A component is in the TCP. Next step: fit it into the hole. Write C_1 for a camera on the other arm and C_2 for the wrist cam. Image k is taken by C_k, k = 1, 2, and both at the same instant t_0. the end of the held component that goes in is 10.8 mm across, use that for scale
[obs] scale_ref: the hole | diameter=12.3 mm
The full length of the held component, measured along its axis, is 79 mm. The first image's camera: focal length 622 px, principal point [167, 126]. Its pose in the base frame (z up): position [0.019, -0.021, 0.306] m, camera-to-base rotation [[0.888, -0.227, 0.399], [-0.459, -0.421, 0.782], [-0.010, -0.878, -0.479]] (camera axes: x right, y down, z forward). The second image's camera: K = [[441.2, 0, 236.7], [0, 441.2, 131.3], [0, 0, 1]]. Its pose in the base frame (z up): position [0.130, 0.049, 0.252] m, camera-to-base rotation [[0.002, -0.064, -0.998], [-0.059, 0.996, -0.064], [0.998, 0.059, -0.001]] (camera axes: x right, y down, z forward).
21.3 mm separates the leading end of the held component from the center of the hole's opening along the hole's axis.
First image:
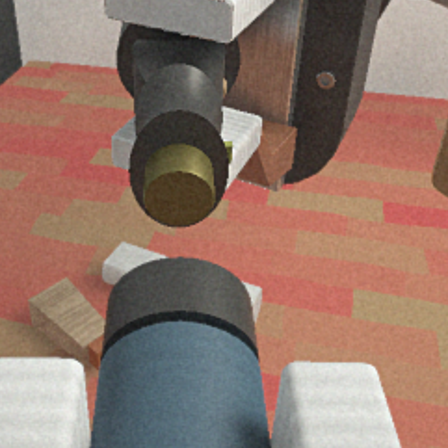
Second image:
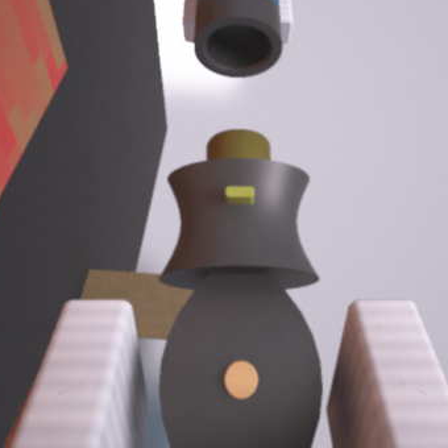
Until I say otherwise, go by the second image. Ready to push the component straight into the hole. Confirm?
Yes. It's lined up and straight, so guide it straight in.
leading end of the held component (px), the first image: [178, 199]
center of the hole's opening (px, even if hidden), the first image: [179, 310]
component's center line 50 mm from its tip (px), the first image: [178, 55]
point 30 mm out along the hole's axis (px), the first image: [178, 165]
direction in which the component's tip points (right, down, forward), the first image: [-0.01, 0.53, -0.85]
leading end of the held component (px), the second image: [238, 144]
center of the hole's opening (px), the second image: [237, 49]
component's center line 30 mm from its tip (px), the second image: [239, 339]
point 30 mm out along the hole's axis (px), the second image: [238, 192]
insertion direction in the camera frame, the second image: [0.00, -0.85, 0.53]
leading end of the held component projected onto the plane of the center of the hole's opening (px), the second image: [237, 49]
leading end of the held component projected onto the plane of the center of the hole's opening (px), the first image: [179, 310]
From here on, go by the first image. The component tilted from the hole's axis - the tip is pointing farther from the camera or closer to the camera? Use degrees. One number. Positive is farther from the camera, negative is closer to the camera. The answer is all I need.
0
